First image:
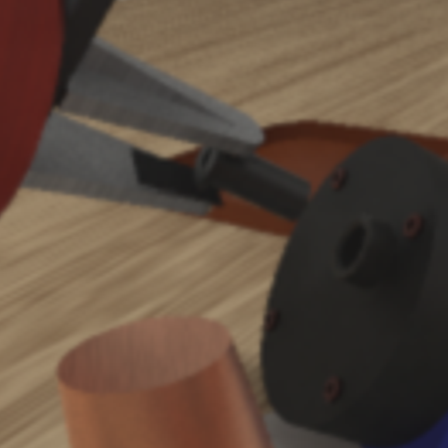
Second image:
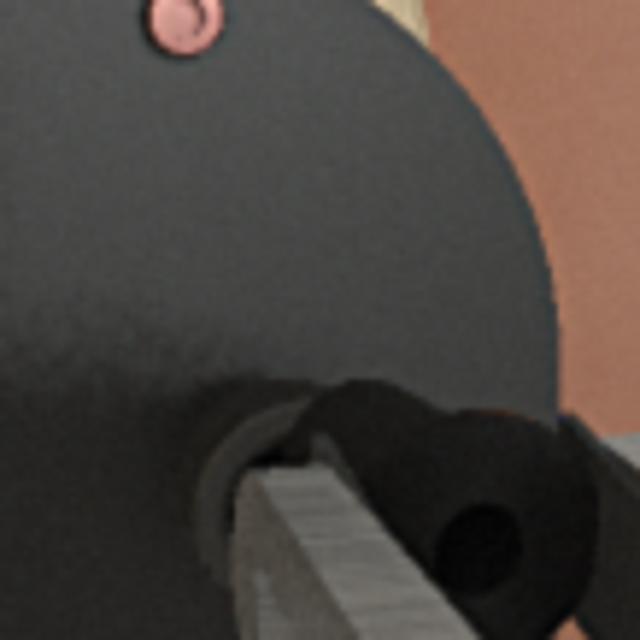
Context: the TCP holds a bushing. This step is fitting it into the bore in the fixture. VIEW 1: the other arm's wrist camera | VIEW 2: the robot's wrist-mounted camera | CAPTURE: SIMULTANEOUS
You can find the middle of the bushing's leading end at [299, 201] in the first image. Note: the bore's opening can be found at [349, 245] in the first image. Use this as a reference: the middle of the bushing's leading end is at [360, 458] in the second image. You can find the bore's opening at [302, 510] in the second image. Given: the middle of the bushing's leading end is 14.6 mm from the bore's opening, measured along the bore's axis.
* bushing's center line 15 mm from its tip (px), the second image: [423, 506]
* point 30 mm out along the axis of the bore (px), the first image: [246, 200]
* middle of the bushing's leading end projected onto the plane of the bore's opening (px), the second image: [308, 410]

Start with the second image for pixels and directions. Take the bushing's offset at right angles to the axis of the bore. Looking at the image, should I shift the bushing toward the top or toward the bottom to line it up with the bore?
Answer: Shift it toward the bottom of the image.

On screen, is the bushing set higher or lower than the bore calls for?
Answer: higher

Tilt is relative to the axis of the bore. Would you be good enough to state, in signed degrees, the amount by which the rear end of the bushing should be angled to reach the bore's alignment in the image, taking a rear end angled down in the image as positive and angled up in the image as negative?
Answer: +4°

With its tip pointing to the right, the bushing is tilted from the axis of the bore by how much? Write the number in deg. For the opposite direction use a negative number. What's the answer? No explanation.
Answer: 1
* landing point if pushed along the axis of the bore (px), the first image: [346, 222]
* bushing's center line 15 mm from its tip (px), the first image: [246, 176]

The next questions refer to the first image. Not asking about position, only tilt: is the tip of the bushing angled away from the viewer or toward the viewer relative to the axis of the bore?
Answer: toward

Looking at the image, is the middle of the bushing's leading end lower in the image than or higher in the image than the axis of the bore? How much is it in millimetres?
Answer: 5.2 mm higher

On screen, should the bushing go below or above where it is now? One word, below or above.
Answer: below
